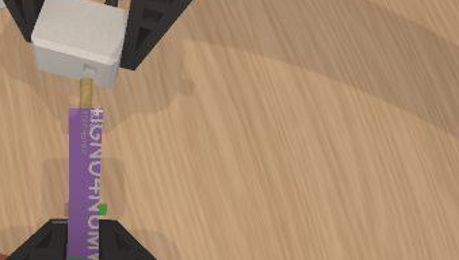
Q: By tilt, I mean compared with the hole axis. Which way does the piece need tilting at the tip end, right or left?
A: Right

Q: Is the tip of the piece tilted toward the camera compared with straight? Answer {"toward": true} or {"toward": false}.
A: {"toward": true}

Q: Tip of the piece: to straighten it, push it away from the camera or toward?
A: Away
